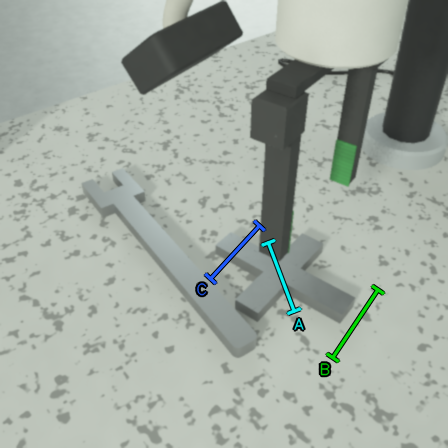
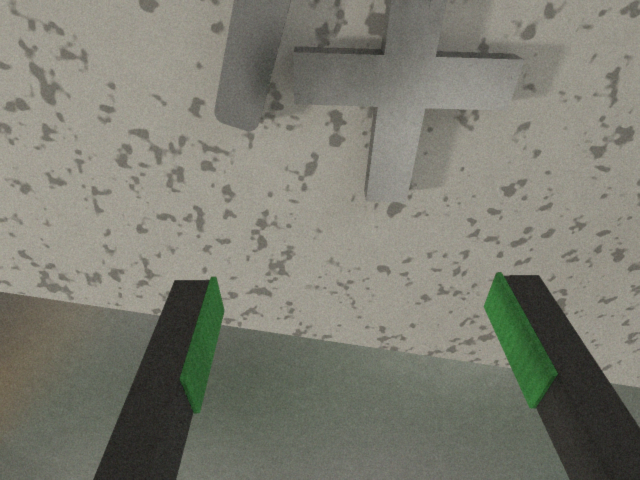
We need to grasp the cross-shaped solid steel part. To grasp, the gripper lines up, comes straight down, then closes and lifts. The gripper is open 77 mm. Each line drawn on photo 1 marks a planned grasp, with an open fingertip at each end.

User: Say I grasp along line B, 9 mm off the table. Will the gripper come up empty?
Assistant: Yes
